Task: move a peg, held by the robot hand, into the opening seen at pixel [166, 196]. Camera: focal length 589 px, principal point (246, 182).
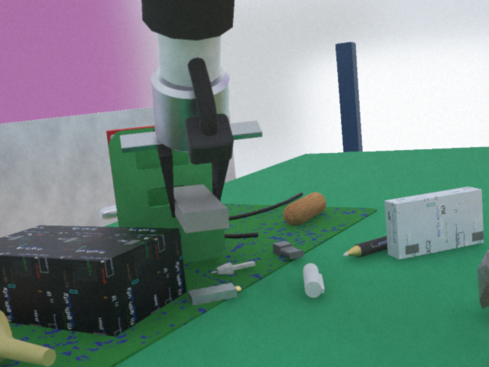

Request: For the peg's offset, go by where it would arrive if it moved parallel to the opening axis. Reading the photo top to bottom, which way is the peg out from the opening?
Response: Toward the top
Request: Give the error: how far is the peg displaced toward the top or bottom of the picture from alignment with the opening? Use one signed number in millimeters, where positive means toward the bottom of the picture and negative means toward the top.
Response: -2 mm
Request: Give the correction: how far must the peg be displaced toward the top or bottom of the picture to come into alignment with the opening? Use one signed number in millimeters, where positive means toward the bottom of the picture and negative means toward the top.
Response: +2 mm
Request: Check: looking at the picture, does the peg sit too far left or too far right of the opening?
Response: Too far right
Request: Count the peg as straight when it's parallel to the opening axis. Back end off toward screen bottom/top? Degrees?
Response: Toward screen bottom, 2°
